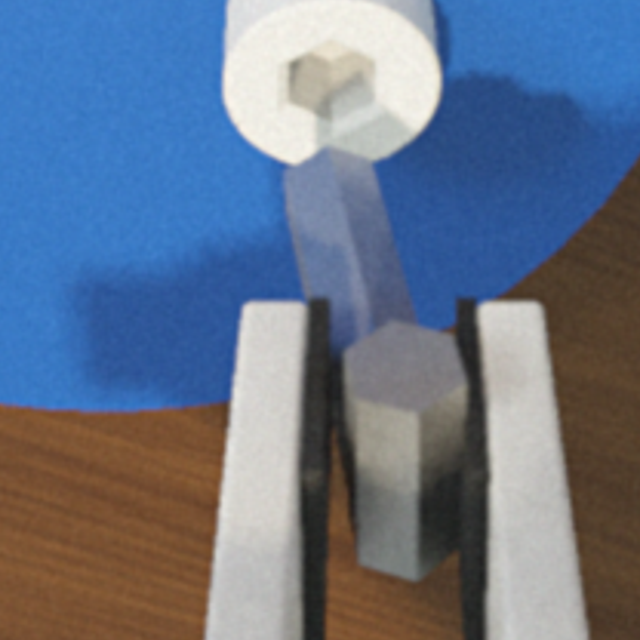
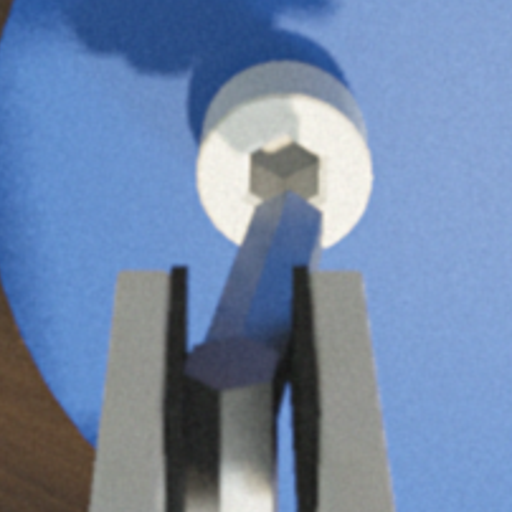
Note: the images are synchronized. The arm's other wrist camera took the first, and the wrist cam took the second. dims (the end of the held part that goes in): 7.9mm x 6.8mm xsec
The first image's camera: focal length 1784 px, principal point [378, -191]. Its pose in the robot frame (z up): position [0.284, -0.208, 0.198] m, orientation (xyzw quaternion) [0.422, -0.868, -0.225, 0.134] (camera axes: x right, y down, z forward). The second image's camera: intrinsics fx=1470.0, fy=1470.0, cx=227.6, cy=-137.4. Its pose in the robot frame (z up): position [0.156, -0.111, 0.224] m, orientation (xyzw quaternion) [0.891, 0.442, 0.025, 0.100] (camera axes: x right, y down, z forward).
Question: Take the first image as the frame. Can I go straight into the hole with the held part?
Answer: Not yet. Swing the held part's tail end 8 degrees left, pivoting on its leading end. Move the held part 0.6 mm right. Then push it straight in.
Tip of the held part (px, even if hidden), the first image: [327, 180]
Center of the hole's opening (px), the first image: [332, 88]
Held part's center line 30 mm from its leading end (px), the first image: [402, 479]
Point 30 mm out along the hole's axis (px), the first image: [341, 361]
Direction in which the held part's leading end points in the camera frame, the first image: [-0.19, -0.47, 0.86]
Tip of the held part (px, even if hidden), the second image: [289, 224]
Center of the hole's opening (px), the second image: [283, 177]
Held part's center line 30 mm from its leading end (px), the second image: [233, 402]
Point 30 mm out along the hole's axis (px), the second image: [281, 321]
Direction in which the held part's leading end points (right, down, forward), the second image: [0.19, -0.23, 0.96]
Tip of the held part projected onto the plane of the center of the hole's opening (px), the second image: [289, 177]
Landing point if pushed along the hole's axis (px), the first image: [324, 89]
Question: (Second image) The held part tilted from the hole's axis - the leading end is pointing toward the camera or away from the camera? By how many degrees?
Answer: Toward, 2 degrees
